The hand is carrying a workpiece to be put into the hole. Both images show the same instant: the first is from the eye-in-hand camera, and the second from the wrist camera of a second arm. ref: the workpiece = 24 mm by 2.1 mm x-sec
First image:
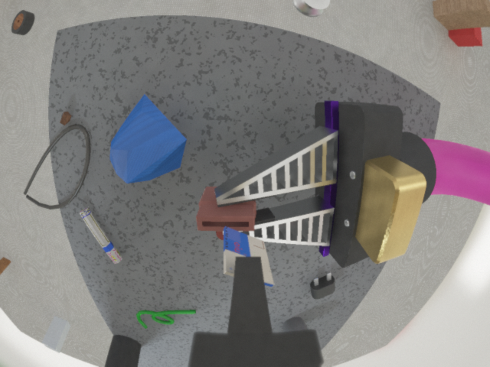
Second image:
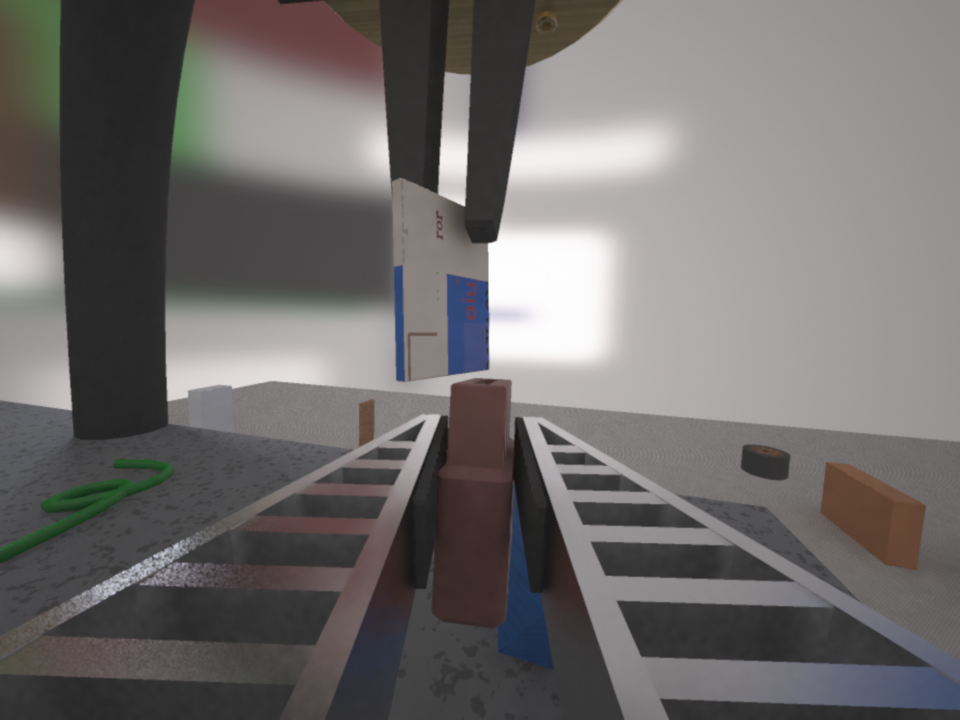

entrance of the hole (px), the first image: (225, 224)
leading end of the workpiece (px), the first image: (244, 235)
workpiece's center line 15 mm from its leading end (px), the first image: (246, 253)
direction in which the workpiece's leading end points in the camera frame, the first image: [-0.08, -0.41, 0.91]
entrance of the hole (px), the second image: (487, 381)
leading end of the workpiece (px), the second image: (448, 374)
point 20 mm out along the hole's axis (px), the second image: (491, 287)
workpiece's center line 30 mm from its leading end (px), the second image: (446, 211)
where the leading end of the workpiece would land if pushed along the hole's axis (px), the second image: (448, 381)
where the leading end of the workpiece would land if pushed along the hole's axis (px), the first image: (244, 233)

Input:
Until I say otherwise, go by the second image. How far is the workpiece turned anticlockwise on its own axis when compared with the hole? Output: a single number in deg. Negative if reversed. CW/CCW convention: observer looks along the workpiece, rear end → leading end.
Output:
-28.9

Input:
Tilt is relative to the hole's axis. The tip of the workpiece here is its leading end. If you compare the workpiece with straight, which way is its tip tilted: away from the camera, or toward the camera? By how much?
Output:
Away from the camera, 4.4 degrees

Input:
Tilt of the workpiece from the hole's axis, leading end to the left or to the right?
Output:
right

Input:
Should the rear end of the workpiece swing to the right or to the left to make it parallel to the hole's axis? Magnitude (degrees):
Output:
right, 3.2°

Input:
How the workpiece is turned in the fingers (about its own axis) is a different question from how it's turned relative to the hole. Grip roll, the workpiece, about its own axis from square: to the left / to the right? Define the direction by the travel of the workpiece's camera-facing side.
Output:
left

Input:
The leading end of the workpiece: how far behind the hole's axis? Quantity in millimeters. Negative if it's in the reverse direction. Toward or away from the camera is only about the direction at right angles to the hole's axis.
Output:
-9.2

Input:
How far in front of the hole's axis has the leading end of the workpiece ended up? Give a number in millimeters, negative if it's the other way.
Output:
9.2

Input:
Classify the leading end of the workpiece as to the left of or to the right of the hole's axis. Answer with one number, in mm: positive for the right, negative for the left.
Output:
-7.6

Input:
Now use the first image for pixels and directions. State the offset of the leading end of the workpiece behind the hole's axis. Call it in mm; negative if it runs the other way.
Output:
5.3

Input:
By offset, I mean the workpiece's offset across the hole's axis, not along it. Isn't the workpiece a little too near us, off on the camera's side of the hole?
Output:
No
